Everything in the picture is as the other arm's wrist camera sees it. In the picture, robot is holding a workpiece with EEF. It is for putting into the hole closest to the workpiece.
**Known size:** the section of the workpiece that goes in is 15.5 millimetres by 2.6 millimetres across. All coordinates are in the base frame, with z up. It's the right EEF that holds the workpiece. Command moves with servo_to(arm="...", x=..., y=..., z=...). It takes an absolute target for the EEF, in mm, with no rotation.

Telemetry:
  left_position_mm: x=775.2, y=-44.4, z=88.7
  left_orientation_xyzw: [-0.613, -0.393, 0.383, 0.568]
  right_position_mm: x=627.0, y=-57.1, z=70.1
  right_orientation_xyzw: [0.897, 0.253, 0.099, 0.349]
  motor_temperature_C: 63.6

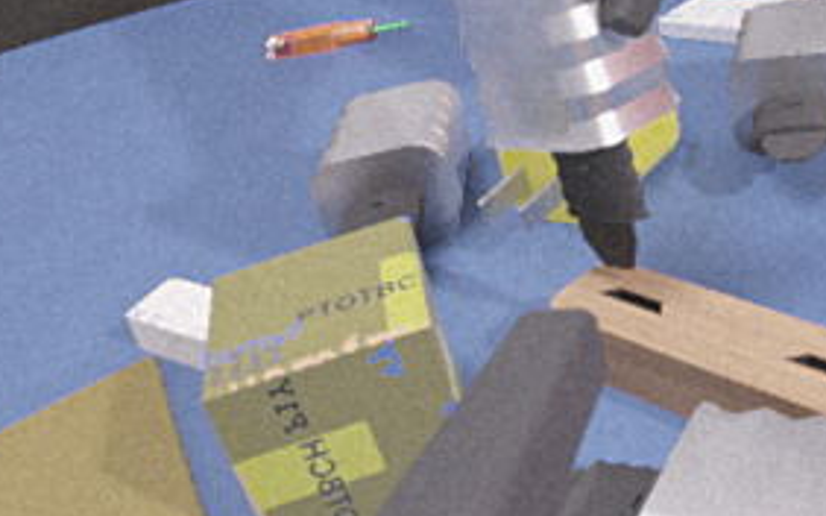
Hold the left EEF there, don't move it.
servo_to(arm="left", x=775.2, y=-44.4, z=88.7)
